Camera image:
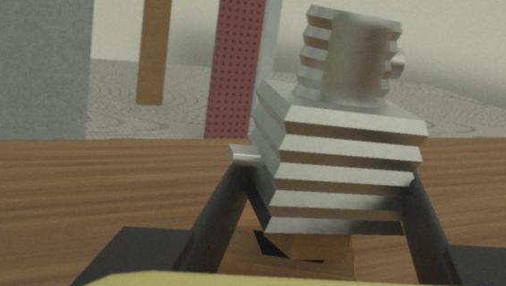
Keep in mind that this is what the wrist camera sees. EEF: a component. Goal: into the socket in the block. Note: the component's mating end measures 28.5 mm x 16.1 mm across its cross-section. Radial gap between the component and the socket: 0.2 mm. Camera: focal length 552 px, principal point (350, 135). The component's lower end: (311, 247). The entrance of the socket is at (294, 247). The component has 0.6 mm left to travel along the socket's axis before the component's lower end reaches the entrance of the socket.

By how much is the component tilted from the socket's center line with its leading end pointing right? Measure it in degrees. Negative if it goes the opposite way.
-1
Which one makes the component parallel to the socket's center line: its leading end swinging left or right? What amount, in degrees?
1 deg right
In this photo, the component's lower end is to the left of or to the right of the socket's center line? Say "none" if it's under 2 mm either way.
right
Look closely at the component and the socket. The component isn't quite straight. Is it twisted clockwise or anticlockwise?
anticlockwise
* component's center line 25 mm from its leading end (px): (325, 174)
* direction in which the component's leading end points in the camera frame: [-0.20, 0.95, 0.23]
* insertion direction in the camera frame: [-0.18, 0.96, 0.23]
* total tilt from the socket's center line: 1 deg
